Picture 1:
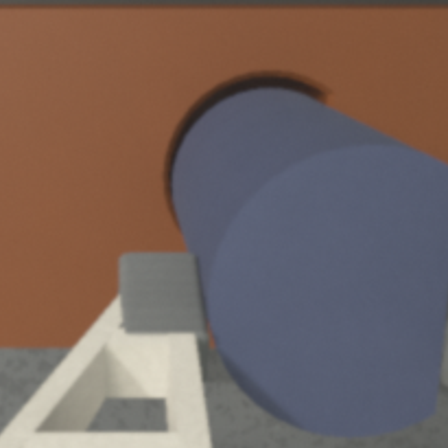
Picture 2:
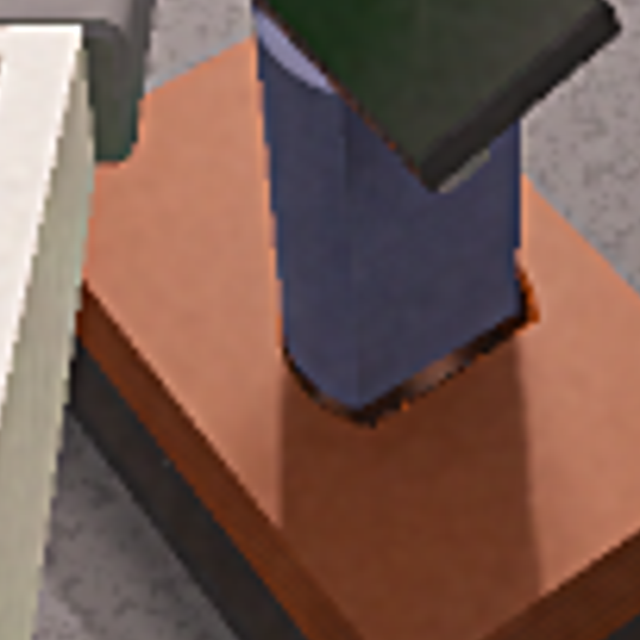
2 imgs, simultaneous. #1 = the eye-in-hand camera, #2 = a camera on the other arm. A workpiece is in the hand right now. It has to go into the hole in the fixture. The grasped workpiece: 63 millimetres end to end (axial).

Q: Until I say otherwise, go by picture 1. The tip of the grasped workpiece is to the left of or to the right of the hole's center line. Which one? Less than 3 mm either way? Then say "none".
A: none
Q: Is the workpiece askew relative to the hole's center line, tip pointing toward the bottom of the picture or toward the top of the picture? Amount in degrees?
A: down, 1 deg
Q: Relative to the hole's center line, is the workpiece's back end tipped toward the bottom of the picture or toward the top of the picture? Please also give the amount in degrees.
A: up, 1 deg
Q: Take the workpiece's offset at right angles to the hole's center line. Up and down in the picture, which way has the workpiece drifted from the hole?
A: Down
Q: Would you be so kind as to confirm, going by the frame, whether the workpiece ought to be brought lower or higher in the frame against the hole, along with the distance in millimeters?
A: Higher, 1.1 mm
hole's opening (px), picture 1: x=265, y=175
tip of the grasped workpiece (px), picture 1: x=265, y=184
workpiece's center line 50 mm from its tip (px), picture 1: x=332, y=264
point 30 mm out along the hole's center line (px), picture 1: x=301, y=219
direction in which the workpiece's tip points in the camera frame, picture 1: [0.01, -0.28, 0.96]
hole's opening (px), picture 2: x=408, y=319
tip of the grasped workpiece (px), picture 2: x=400, y=314
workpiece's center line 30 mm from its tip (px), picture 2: x=394, y=173
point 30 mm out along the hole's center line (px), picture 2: x=399, y=184
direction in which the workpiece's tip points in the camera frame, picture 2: [0.02, 0.71, 0.70]
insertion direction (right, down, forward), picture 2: [0.03, 0.70, 0.72]
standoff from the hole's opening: 1.9 mm
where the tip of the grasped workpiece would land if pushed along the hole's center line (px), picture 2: x=400, y=322
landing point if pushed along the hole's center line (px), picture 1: x=263, y=181
